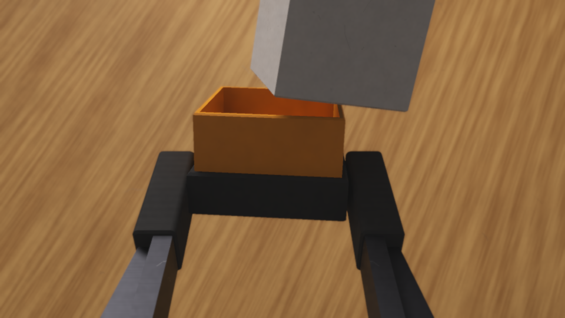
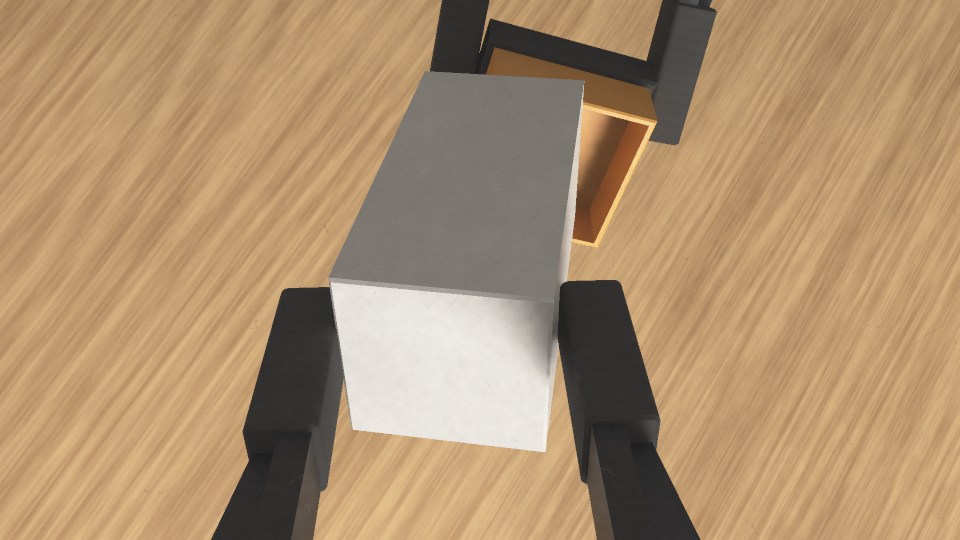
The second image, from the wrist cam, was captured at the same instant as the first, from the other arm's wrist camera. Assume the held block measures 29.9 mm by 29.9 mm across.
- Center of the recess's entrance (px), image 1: [274, 100]
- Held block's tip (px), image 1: [322, 89]
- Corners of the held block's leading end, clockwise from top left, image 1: [251, 70], [357, 83], [404, 112], [275, 97]
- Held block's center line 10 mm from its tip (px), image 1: [330, 47]
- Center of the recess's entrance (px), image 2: [549, 170]
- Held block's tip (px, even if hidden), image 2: [503, 144]
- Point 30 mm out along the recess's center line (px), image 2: [556, 263]
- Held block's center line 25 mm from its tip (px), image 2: [484, 216]
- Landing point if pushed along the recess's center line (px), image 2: [503, 133]
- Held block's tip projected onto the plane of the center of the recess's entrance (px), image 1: [321, 107]
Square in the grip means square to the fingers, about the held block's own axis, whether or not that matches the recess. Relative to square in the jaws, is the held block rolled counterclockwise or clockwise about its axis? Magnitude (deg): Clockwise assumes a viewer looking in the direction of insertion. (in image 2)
0°
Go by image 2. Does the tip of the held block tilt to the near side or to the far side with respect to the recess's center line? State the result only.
Far side
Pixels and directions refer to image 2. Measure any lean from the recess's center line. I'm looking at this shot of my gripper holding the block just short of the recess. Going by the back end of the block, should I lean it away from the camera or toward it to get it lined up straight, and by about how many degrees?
Away from the camera, 2°
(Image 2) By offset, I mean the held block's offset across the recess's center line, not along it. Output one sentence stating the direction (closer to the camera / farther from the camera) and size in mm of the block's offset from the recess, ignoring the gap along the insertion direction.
The block is 9 mm closer to the camera.
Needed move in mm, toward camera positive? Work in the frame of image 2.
-9 mm
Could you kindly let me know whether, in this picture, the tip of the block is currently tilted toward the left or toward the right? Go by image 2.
The tip is tilted toward the right.
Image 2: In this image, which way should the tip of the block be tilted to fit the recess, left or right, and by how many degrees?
Left, 8 degrees
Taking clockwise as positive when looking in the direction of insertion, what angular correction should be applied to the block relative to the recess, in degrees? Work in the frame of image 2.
16°
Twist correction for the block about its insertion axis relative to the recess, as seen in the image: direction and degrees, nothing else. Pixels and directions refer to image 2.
clockwise 16°
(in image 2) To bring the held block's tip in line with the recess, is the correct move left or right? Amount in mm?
Right, 9 mm
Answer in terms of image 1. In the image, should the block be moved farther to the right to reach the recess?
No
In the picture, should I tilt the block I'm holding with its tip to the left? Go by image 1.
No
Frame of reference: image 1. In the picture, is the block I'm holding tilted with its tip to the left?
Yes
